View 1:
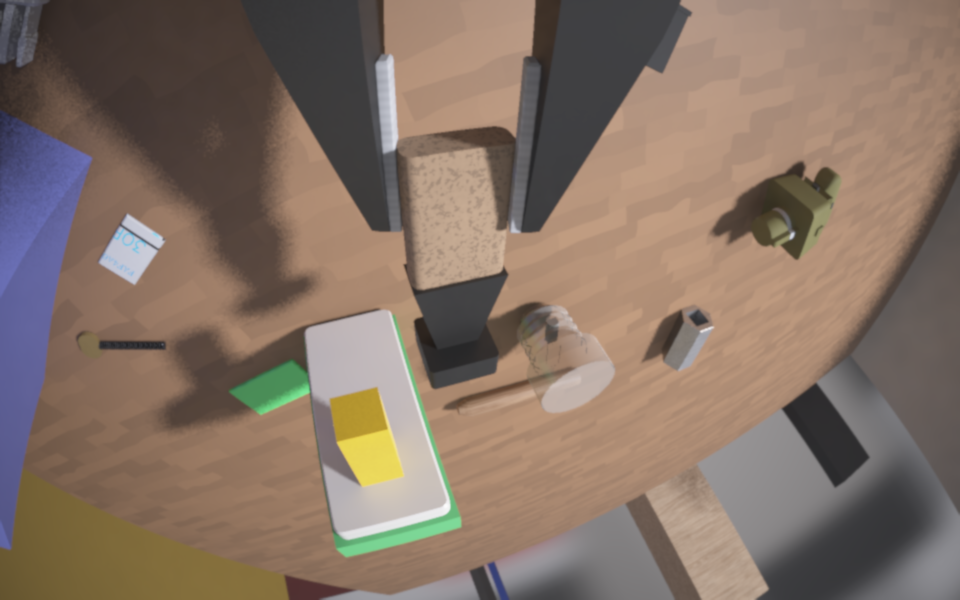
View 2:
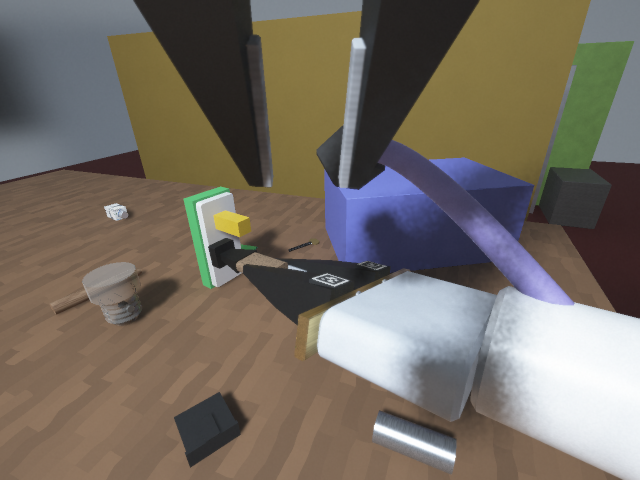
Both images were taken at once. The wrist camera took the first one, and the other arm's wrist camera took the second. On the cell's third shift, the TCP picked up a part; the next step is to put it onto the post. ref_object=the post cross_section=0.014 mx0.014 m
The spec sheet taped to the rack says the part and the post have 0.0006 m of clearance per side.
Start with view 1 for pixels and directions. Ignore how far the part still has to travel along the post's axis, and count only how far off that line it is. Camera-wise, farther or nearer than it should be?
Farther
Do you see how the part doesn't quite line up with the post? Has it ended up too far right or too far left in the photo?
It's ended up too far right.
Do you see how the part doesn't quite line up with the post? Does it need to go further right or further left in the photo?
It needs to go further left.
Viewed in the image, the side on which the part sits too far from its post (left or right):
Right
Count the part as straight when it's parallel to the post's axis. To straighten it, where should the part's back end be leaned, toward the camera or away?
It should be leaned away from the camera.
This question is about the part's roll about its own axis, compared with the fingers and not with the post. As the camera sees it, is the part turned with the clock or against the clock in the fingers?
against
